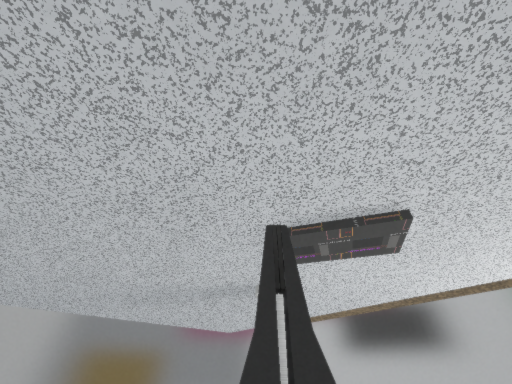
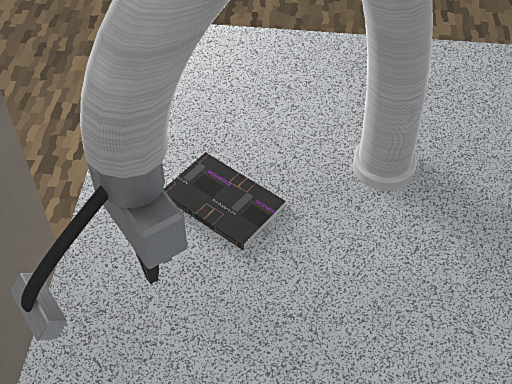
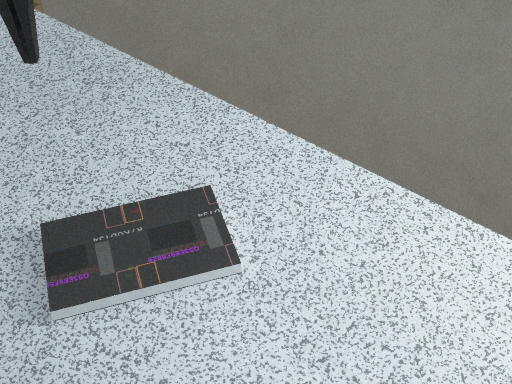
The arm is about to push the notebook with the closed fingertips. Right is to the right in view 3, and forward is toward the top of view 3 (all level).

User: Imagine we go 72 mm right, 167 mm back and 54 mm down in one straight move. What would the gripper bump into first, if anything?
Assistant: Nothing
